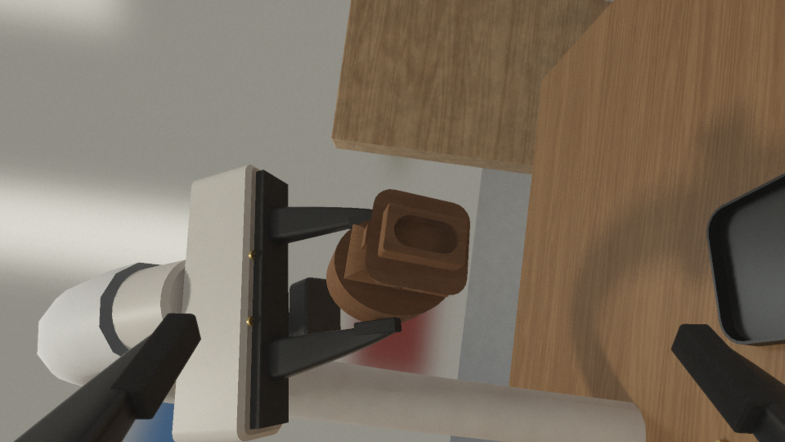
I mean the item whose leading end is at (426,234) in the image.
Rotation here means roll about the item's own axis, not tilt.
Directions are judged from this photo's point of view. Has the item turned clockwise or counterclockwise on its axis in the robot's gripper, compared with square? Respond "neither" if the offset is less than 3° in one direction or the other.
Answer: Clockwise
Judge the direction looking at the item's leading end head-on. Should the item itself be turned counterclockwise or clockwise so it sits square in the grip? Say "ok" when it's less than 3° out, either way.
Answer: Counterclockwise
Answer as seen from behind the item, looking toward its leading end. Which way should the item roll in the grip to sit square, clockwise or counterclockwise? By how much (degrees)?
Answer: Clockwise, 11.8°
